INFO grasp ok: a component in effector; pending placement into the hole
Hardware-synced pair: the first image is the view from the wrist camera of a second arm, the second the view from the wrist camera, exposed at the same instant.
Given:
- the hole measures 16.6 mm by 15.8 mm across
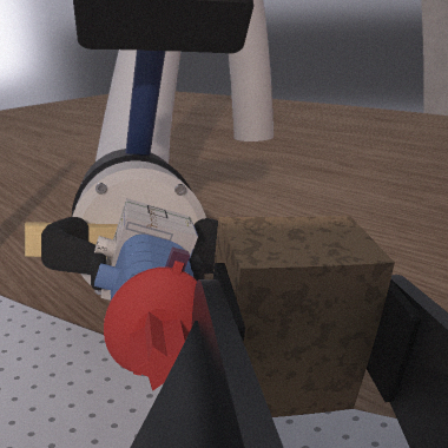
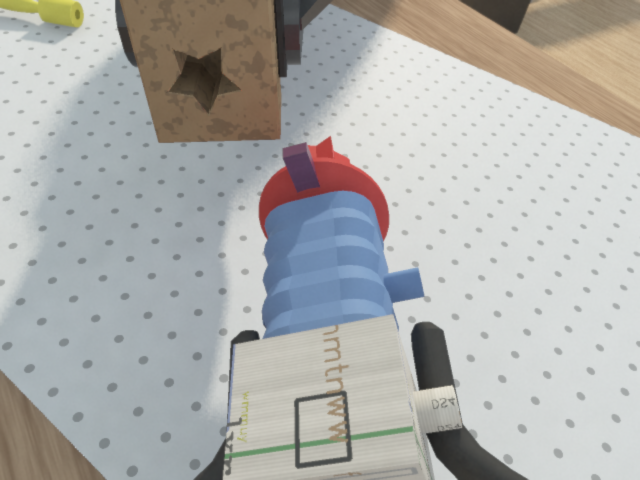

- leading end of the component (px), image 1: (161, 369)
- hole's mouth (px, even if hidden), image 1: (280, 295)
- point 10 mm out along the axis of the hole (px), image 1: (269, 275)
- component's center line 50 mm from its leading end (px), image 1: (150, 281)
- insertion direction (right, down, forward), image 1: [0.04, 0.28, -0.96]
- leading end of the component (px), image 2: (320, 157)
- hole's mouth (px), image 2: (202, 80)
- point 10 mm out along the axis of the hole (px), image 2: (196, 102)
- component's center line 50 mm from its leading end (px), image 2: (332, 324)
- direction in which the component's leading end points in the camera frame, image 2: [-0.04, -0.74, 0.67]
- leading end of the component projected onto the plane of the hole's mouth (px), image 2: (320, 156)
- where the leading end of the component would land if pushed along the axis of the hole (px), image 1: (162, 370)

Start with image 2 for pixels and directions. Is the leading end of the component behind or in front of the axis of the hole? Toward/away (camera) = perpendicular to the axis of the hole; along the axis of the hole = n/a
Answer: behind

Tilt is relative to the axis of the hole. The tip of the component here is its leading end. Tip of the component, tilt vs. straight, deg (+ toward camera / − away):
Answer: 4°

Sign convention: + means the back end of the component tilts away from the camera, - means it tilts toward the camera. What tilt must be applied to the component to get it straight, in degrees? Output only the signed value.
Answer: -4

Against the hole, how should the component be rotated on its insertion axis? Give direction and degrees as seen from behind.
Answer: Clockwise 16°

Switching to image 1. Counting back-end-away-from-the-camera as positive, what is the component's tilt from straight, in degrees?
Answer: 4 degrees

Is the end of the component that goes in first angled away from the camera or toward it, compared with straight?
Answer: toward
